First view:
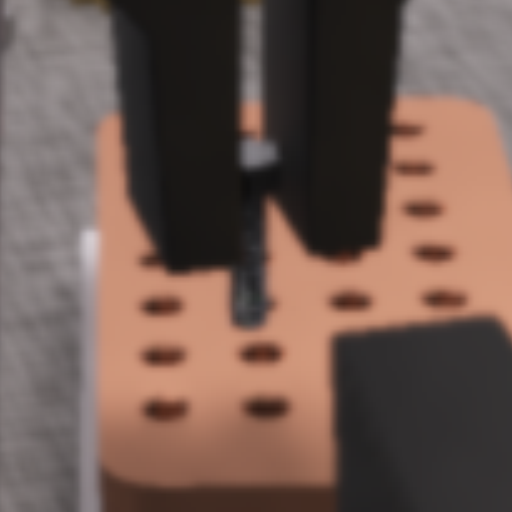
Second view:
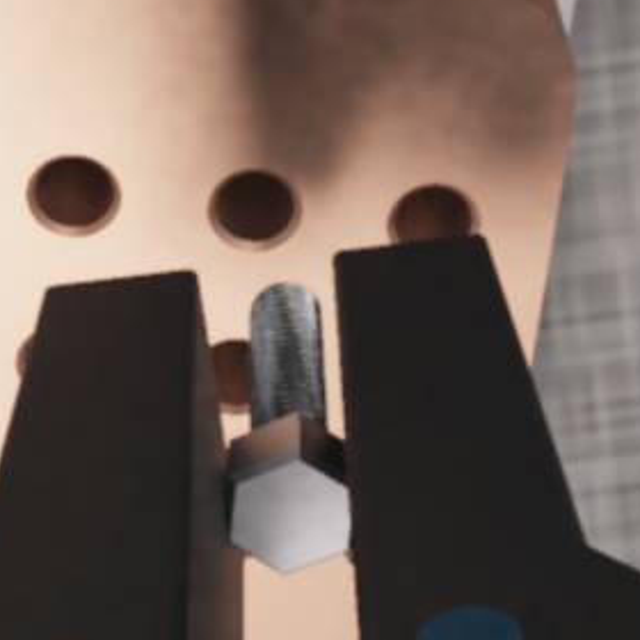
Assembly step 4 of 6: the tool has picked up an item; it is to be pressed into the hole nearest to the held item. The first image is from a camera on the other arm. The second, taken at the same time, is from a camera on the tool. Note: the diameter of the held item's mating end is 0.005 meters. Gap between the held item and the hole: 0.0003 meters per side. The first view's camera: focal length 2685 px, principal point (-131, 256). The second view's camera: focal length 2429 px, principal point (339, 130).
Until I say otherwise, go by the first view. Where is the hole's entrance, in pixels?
(266, 405)
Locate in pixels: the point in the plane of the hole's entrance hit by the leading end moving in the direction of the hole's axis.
(249, 401)
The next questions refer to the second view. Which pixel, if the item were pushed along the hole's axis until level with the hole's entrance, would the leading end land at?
(282, 227)
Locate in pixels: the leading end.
(285, 312)
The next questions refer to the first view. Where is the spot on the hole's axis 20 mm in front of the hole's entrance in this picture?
(265, 266)
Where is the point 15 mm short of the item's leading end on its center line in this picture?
(248, 216)
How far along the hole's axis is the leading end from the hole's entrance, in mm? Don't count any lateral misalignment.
11.5 mm
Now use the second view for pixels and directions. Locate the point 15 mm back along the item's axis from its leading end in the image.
(289, 434)
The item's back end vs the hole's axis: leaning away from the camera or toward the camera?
toward
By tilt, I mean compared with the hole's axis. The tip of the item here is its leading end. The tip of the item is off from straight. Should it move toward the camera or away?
toward
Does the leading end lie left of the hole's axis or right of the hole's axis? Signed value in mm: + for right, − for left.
1.9
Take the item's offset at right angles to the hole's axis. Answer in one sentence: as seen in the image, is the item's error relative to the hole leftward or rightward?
Its error is rightward.
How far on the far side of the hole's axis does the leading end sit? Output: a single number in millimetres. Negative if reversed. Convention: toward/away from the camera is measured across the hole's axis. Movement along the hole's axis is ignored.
1.4
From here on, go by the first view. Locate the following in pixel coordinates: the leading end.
(248, 322)
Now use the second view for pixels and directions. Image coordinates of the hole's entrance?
(254, 210)
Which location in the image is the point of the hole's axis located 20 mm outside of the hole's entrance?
(256, 363)
